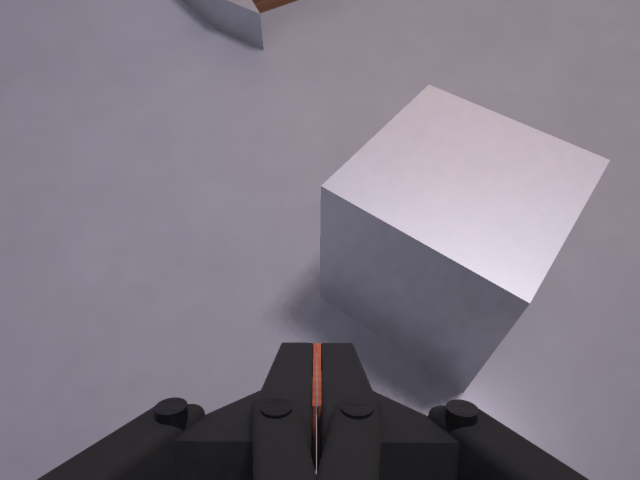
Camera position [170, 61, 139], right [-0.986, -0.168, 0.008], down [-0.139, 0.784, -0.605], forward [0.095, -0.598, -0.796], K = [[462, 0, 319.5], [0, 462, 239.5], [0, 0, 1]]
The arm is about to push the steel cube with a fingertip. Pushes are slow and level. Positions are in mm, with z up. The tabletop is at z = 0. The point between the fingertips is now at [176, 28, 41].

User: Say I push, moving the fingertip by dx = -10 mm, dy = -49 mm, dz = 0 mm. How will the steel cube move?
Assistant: It slides, and turns clockwise by about 20° (seen from above).

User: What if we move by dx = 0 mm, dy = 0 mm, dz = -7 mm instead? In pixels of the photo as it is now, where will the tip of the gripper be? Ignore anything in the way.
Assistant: [316, 402]

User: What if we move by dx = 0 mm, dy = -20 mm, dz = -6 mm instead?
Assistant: [330, 322]

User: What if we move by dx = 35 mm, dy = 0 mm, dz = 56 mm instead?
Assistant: [38, 186]
